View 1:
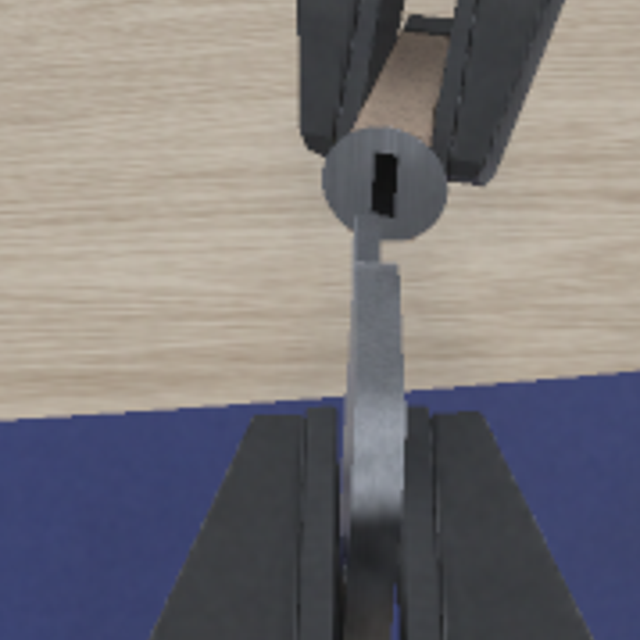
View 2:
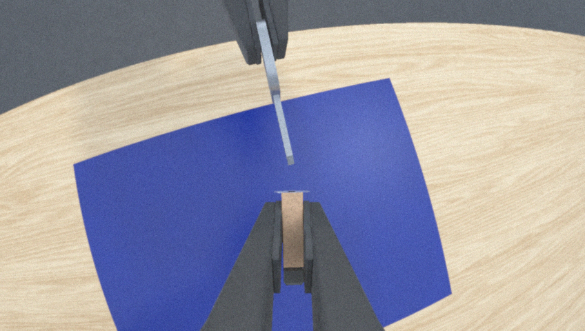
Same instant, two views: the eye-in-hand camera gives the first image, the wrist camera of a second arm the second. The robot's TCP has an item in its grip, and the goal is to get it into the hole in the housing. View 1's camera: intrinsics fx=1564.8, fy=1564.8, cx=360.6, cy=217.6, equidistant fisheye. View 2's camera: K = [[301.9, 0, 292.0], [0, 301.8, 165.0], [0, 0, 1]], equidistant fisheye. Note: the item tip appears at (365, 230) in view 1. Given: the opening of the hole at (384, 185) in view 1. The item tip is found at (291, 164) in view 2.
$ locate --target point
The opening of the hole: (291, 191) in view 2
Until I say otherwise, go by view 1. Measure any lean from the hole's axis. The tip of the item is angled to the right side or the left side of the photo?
It is angled to the left side.
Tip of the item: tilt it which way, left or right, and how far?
11° to the right
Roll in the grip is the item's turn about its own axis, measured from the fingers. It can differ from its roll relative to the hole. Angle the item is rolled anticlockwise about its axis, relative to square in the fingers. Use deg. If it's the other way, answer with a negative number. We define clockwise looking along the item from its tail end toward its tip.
-4
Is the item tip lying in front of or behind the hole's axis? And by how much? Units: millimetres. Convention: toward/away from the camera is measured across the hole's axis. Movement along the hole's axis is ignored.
0.1 mm in front
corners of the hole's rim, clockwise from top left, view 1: (374, 151), (398, 155), (394, 218), (370, 214)
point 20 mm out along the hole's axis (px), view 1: (342, 286)
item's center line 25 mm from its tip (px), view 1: (366, 380)
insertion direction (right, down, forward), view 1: [0.20, -0.47, 0.86]
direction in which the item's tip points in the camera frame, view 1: [0.00, -0.48, 0.88]
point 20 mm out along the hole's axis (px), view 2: (290, 135)
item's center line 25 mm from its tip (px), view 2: (276, 97)
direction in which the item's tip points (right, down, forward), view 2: [0.22, 0.98, -0.02]
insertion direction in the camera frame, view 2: [0.02, 1.00, -0.03]
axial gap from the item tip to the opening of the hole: 9.6 mm
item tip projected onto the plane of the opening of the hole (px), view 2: (291, 191)
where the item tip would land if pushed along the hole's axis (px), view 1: (384, 184)
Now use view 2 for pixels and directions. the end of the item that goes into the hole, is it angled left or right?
right
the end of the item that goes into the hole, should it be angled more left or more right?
left
